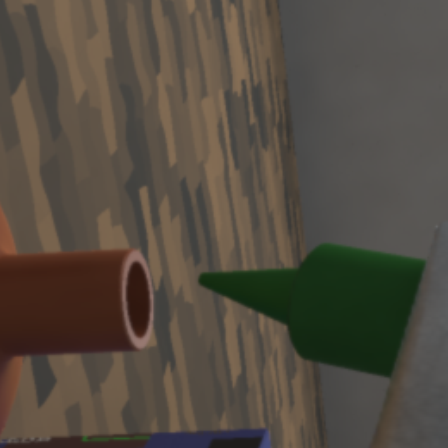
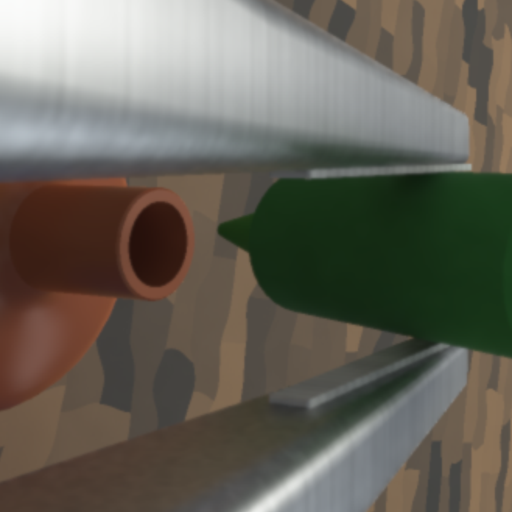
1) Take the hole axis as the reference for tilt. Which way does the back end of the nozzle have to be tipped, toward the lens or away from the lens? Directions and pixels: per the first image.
Away from the lens
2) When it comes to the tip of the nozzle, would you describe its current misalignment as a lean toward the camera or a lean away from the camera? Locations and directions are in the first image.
Away
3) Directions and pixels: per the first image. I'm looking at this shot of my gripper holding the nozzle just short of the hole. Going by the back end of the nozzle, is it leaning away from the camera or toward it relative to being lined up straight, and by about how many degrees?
Toward the camera, 18°
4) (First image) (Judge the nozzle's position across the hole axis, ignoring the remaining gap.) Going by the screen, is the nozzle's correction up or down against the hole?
The correction is down on the screen.
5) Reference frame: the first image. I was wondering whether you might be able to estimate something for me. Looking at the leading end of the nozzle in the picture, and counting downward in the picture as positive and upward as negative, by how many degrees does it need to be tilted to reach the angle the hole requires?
+12°
